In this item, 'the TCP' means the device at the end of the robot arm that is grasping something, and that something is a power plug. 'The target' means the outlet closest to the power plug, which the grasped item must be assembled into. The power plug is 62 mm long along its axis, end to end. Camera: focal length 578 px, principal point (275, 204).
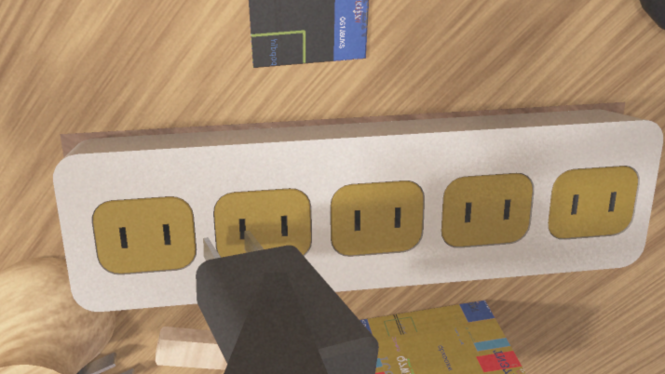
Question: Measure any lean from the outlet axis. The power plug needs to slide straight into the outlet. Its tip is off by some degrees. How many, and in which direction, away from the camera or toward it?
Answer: 10.5 degrees, toward the camera.
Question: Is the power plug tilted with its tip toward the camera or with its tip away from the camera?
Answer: It's tilted 10.5° with its tip toward the camera.
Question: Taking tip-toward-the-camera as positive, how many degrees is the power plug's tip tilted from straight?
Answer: 10.5 degrees
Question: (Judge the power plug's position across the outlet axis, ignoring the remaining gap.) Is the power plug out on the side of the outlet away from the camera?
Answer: Yes
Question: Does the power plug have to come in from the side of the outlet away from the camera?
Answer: Yes
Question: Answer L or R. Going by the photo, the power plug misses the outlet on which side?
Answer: L
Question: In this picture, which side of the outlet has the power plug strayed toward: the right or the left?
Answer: It has strayed toward the left.
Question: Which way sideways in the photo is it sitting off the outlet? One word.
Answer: left
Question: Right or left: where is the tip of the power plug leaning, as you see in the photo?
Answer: left
